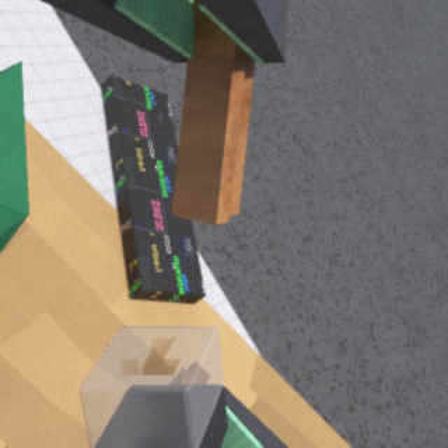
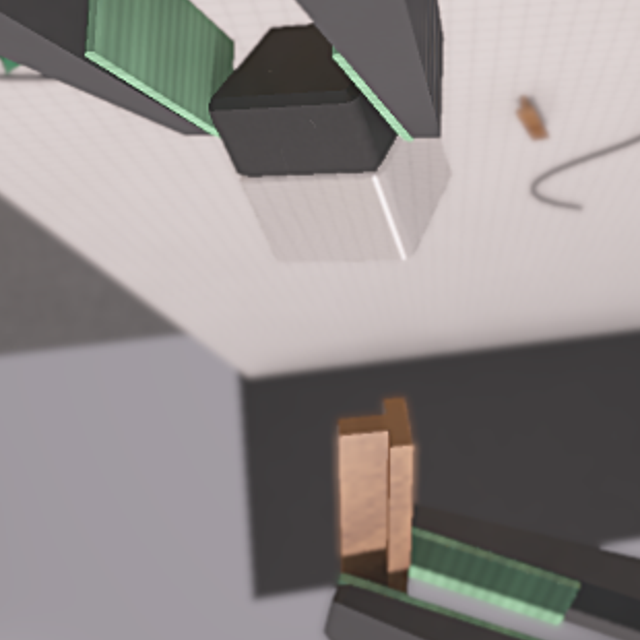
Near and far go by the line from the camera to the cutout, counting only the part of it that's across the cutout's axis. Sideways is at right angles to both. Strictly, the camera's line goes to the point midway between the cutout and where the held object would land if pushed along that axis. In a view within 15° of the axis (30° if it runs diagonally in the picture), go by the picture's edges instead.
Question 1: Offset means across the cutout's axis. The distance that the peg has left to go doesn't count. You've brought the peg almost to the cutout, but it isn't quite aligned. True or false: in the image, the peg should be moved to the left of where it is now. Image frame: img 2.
False
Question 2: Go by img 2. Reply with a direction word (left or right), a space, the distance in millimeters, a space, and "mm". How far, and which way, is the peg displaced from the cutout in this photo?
left 9.3 mm
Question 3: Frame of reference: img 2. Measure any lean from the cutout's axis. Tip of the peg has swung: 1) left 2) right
2
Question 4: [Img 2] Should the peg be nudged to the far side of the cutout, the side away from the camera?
Yes
